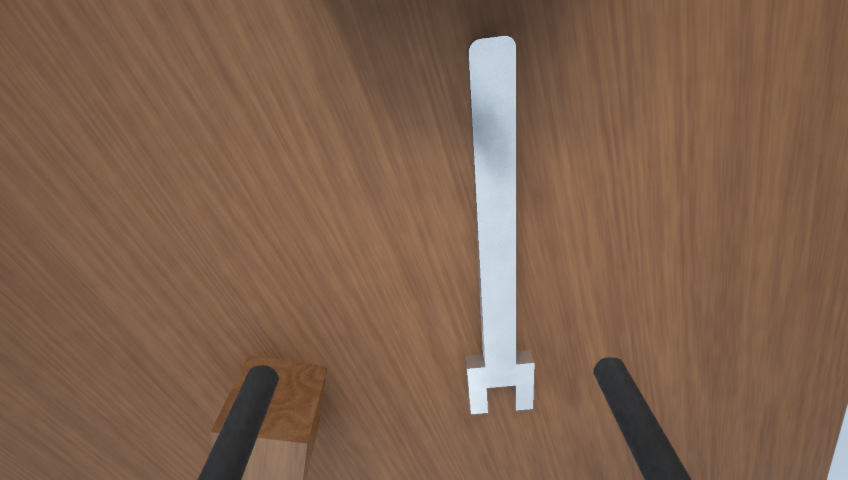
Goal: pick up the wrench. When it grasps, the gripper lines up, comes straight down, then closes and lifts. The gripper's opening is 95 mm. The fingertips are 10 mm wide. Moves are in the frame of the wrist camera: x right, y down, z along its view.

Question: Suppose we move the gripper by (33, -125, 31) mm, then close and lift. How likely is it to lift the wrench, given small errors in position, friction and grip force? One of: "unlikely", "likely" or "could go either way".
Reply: unlikely
